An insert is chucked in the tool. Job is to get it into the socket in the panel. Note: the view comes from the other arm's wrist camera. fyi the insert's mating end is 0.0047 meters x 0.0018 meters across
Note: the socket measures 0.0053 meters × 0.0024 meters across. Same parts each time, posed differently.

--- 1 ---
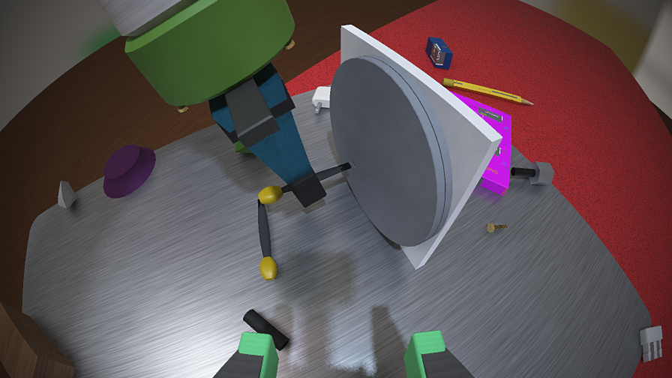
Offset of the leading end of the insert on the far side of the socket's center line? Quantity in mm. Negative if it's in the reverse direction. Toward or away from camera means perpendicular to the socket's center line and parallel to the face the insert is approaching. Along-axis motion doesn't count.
0.3
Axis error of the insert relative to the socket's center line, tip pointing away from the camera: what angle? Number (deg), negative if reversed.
-0.2
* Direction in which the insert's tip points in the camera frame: [0.90, -0.35, 0.26]
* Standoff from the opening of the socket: 2.6 mm

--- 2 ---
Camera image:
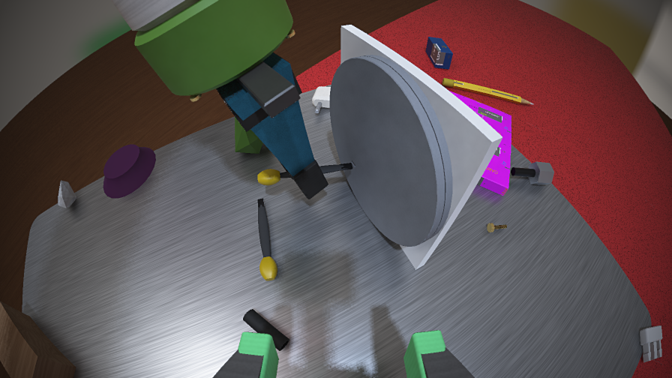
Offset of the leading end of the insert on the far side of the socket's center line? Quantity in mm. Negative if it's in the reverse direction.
1.2
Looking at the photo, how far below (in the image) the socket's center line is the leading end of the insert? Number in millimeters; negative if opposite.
1.0
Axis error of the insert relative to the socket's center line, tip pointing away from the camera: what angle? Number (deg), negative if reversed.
-9.8
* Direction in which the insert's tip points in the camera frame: [0.98, -0.14, 0.11]
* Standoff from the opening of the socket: 1.0 mm

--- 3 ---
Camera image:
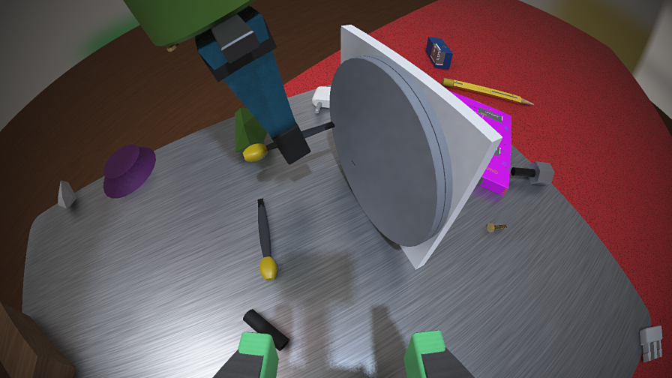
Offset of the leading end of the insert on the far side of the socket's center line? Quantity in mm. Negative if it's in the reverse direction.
4.9
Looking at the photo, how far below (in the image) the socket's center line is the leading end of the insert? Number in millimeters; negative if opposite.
-30.0
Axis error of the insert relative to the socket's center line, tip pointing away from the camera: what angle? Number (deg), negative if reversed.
1.9
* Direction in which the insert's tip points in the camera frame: [0.88, -0.38, 0.29]
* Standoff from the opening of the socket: 2.8 mm

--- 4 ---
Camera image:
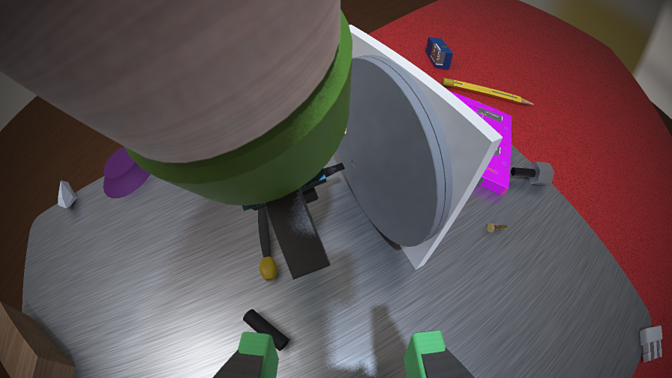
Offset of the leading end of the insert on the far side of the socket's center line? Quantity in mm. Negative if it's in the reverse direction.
0.5
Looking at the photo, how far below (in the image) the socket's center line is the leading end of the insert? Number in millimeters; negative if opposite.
-1.0
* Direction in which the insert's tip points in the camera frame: [0.89, -0.36, 0.26]
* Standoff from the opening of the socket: 7.2 mm

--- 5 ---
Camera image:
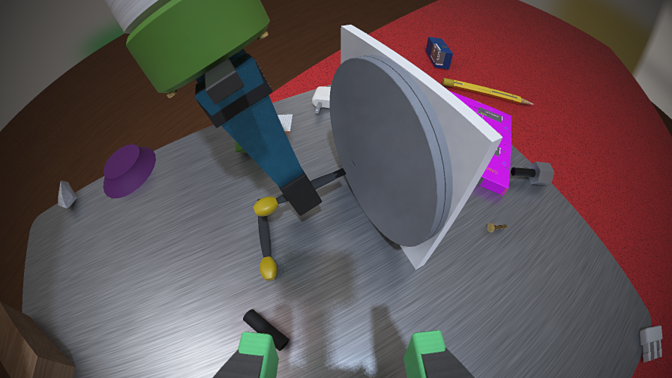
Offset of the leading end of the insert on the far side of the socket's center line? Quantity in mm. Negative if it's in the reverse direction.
-0.7
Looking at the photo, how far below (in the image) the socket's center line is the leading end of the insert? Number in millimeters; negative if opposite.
2.6
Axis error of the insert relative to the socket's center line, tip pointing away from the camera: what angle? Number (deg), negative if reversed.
-1.0
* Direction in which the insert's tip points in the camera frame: [0.88, -0.40, 0.25]
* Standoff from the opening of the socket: 8.1 mm

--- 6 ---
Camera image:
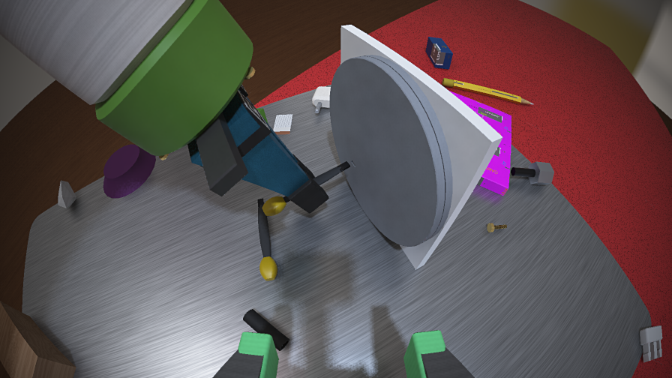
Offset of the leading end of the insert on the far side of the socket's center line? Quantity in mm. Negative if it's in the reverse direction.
-1.2
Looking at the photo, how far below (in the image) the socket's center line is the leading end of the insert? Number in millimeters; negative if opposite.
-1.0
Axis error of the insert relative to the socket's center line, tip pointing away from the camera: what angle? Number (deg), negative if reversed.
-5.2
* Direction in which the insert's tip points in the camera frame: [0.85, -0.49, 0.17]
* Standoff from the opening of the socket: 3.7 mm

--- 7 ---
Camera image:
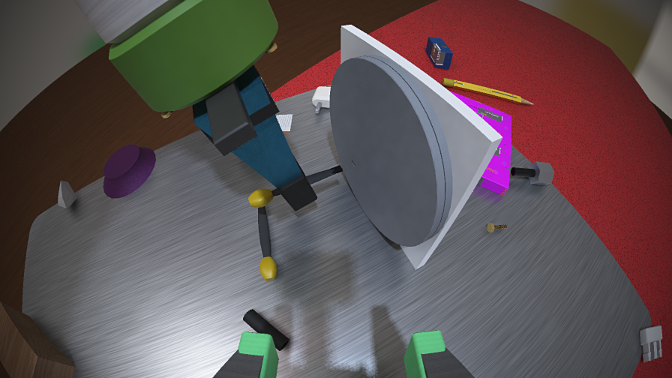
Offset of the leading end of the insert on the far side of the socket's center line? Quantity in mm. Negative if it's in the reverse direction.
0.0
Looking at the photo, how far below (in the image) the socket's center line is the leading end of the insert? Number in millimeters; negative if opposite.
0.0
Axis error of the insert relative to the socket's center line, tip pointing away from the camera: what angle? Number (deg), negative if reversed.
0.0
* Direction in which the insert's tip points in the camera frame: [0.90, -0.35, 0.27]
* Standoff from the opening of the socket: 9.1 mm

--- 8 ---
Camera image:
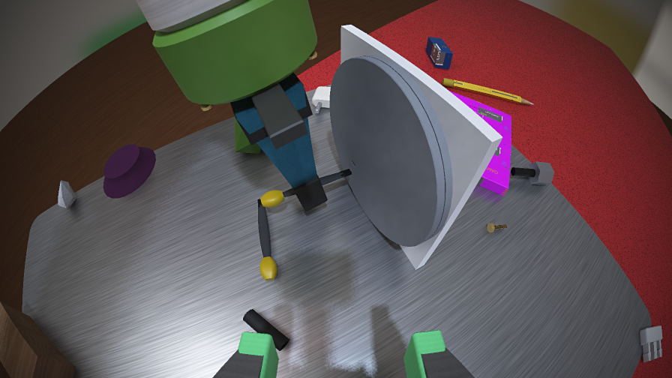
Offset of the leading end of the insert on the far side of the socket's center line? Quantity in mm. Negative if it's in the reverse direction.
4.9
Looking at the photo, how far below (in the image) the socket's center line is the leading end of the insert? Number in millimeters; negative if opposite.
4.2
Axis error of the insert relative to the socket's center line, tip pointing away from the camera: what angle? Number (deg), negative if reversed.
-4.0
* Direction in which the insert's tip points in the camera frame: [0.92, -0.33, 0.20]
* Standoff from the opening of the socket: 2.1 mm
